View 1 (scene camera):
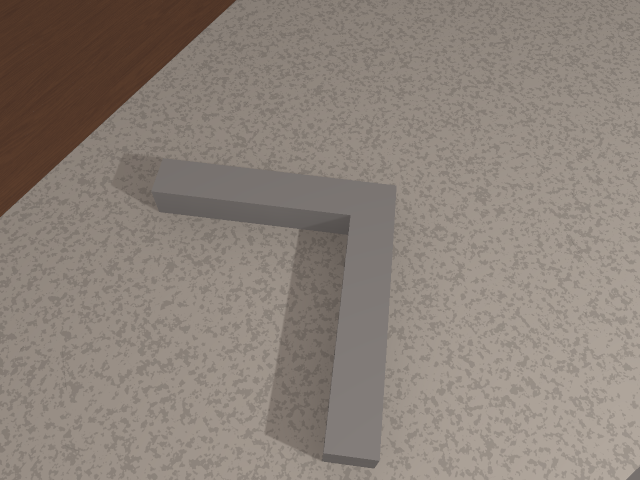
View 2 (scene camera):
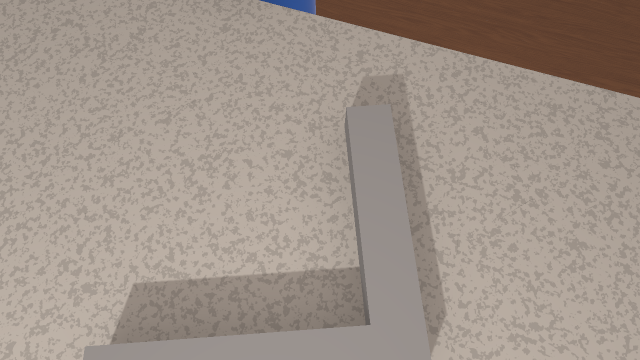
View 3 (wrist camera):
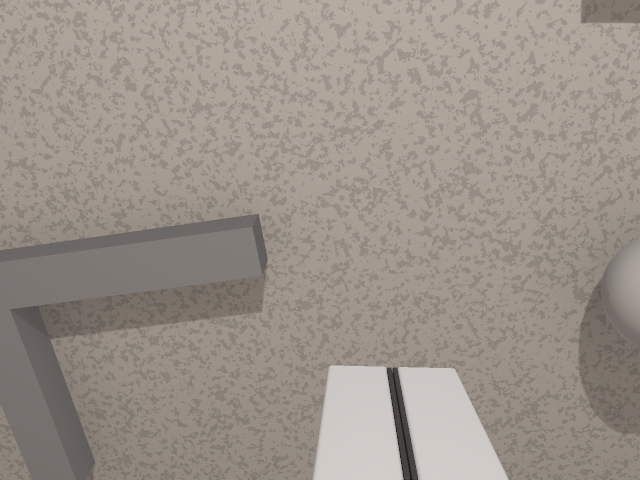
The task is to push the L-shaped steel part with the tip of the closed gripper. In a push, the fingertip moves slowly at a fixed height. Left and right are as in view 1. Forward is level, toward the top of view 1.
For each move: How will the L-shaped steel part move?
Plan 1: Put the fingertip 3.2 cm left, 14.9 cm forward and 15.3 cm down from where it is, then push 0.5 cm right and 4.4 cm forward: It slides along with almost no turn.
